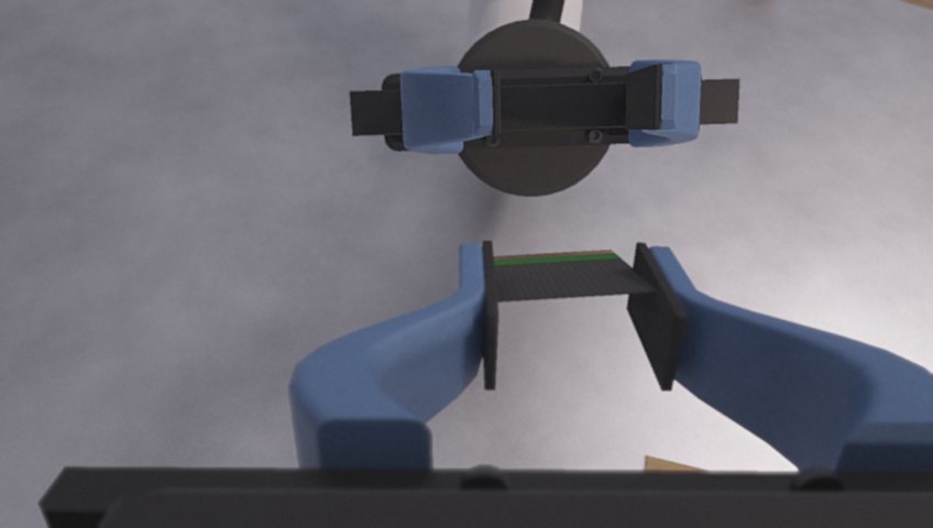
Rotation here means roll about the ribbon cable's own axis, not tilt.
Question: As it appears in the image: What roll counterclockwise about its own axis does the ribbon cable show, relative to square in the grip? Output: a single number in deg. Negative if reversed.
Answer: +4

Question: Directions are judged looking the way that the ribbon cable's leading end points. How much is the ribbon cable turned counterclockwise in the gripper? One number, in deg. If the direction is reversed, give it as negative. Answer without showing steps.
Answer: +4

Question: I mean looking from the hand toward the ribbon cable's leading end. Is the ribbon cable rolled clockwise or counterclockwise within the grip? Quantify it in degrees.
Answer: Counterclockwise, 4°
